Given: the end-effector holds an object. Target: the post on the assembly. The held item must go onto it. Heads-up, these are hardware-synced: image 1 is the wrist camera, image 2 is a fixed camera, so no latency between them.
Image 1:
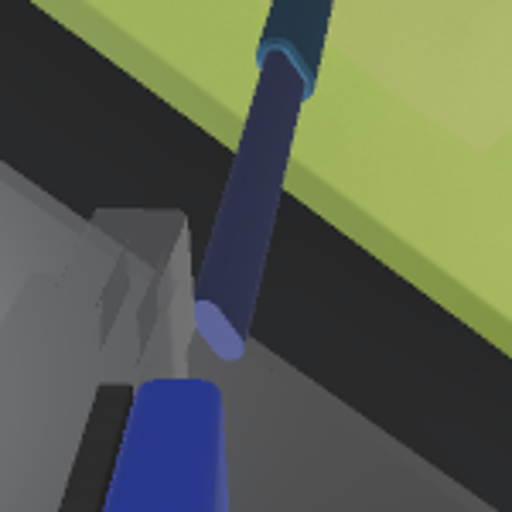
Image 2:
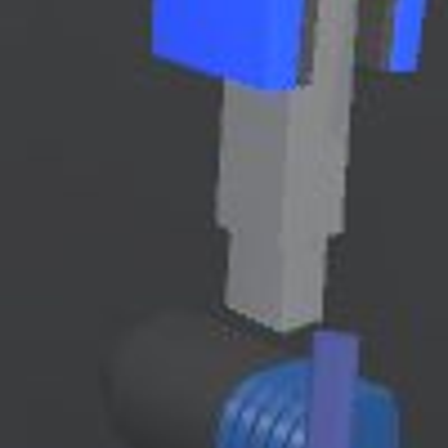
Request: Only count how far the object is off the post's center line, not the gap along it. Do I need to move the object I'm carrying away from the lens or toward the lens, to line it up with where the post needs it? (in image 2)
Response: I need to move it toward the lens.
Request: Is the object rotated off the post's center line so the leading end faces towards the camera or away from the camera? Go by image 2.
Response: away
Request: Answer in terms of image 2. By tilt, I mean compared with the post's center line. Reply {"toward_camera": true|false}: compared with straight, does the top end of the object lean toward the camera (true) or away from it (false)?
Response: {"toward_camera": true}
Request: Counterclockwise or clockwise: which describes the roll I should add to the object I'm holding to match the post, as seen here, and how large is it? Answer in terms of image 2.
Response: Counterclockwise, 32°.
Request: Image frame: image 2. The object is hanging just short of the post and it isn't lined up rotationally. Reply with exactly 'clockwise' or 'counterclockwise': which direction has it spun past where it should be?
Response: clockwise
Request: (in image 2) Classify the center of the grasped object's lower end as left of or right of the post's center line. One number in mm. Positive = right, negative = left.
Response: -7.9
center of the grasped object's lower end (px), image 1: (147, 268)
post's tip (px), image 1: (216, 330)
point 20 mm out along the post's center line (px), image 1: (178, 475)
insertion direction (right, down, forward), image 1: [0.05, -0.49, 0.87]
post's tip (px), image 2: (336, 336)
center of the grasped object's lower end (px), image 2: (273, 313)
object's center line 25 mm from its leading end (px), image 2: (285, 121)
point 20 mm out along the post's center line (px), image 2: (349, 180)
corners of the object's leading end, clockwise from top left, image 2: (223, 307), (265, 292), (323, 320), (282, 335)
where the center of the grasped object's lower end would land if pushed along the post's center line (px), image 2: (272, 328)
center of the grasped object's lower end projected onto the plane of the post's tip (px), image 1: (151, 256)
